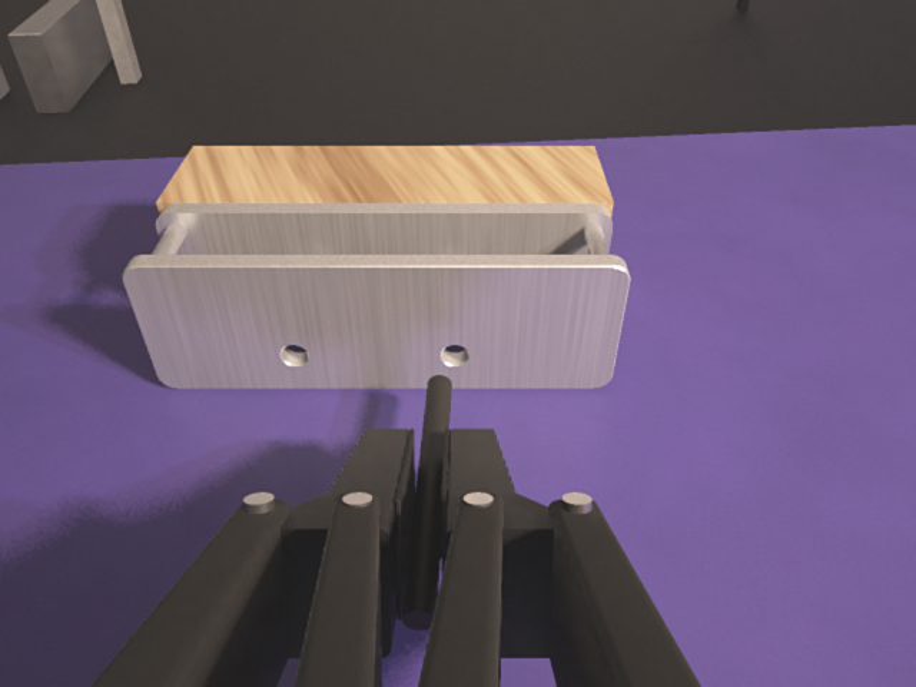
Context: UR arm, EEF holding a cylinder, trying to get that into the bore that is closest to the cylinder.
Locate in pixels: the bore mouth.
(454, 355)

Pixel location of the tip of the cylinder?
(439, 384)

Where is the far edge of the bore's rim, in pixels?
(454, 365)

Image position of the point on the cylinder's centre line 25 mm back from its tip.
(433, 459)

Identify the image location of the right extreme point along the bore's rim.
(467, 356)

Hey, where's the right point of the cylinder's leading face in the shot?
(452, 384)

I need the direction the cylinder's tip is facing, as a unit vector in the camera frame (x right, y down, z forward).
[0.04, -0.61, 0.79]

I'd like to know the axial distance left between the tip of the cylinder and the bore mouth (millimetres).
13.3

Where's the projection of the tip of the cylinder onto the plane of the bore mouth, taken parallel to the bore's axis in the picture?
(440, 349)

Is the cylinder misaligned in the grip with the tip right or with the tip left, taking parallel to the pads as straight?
right

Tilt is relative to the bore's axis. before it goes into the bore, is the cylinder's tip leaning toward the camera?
no

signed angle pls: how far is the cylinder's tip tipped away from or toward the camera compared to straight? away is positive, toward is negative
+2°

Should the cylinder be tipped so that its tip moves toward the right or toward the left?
Its tip should move toward the left.

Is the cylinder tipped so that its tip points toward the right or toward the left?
Its tip points toward the right.

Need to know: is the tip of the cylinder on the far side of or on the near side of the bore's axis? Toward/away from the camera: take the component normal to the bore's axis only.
near side

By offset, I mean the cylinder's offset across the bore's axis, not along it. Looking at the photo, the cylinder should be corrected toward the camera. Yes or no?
No
